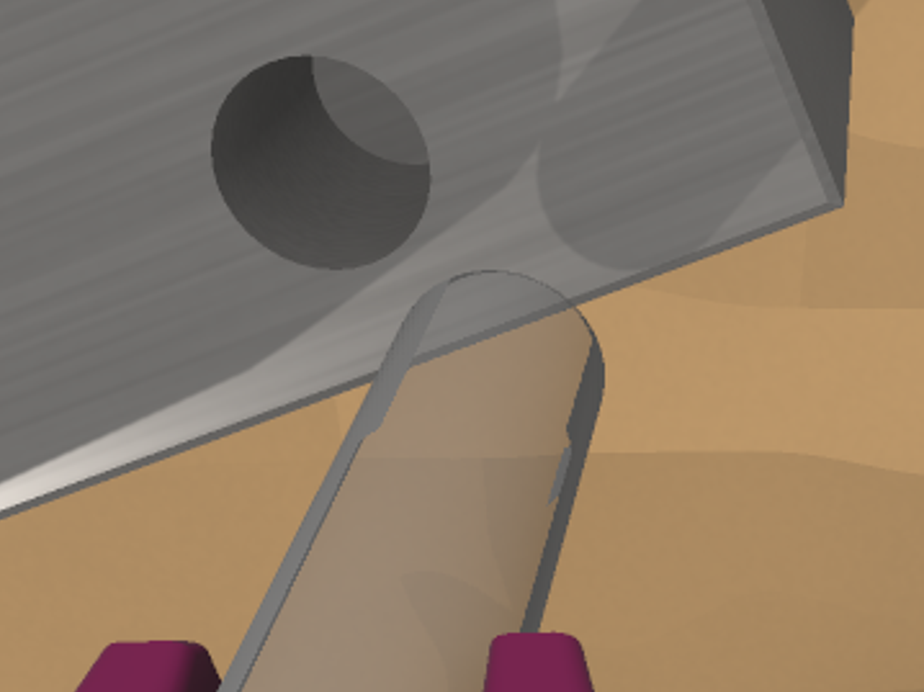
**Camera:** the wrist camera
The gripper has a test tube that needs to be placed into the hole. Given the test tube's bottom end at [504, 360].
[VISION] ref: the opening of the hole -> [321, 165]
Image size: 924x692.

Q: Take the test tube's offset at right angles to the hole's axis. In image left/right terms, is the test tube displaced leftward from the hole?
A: No
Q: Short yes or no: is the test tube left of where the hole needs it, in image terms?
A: No
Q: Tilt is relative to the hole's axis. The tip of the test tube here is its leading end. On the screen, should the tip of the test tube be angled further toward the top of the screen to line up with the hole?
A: No
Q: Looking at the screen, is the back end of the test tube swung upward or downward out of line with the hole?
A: downward
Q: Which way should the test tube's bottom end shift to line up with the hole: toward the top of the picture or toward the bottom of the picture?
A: up
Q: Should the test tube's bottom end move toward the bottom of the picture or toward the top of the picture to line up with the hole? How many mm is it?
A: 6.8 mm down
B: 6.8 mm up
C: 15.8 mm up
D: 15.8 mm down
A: B
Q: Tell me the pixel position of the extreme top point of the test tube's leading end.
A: [492, 272]
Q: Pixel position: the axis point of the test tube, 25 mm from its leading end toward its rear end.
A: [402, 627]
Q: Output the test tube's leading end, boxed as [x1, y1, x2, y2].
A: [410, 272, 597, 445]
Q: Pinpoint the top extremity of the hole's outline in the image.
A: [305, 55]
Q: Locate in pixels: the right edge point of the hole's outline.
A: [429, 163]
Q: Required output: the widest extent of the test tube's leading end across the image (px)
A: 191 px
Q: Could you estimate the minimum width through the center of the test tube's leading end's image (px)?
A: 167 px
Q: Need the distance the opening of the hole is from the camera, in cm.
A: 11.4 cm
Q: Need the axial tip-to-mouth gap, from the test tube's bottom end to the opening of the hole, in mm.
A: 8.8 mm
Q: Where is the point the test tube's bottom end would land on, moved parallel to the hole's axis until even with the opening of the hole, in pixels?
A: [530, 303]
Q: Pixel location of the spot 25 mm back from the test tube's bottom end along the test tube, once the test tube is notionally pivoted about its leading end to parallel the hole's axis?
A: [399, 584]
